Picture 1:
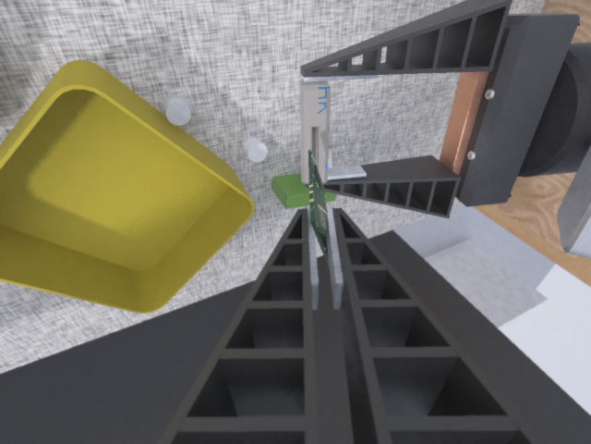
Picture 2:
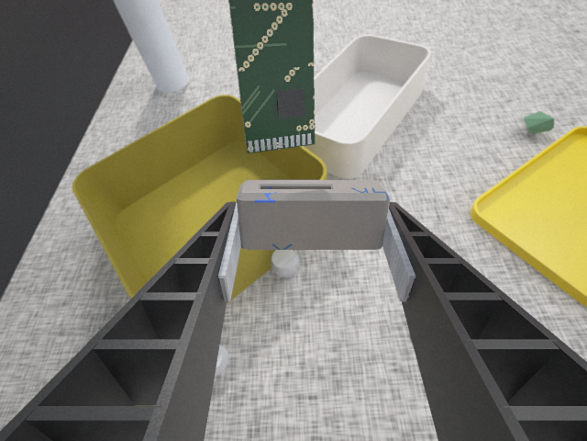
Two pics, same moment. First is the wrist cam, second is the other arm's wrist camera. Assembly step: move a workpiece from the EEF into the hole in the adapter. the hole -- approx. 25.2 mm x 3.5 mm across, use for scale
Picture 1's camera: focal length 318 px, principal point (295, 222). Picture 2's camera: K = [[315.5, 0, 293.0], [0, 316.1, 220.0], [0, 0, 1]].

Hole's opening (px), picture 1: (315, 150)
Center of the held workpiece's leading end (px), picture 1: (316, 170)
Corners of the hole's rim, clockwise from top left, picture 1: (312, 127), (318, 127), (318, 172), (311, 172)
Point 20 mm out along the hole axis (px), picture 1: (317, 166)
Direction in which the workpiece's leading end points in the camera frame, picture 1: [0.02, -0.60, 0.80]
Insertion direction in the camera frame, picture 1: [0.01, -0.56, 0.83]
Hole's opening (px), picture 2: (295, 186)
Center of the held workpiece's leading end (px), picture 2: (281, 148)
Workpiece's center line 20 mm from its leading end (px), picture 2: (277, 83)
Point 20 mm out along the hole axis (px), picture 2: (295, 129)
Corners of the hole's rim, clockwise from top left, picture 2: (260, 184), (330, 184), (331, 188), (259, 188)
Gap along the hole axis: 14 mm
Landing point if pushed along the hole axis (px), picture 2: (282, 186)
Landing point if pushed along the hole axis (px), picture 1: (315, 159)

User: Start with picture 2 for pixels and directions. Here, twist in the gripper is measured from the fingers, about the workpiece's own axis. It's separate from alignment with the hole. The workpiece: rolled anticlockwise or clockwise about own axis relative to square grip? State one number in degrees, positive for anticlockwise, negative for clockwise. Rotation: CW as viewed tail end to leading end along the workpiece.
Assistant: 18

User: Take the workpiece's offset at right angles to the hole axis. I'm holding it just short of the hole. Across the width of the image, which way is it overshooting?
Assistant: To the left.

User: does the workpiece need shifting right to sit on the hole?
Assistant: yes

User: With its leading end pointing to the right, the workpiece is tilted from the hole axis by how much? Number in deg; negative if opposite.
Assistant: 3

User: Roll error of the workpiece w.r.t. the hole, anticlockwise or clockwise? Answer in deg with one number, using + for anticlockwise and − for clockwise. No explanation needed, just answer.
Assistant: 18

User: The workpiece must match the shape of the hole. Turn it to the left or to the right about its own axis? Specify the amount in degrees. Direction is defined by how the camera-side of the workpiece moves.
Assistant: 18° left

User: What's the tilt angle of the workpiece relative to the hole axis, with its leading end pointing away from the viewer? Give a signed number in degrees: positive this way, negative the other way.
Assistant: -1

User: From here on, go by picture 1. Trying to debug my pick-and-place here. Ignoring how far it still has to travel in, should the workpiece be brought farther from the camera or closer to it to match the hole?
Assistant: Closer
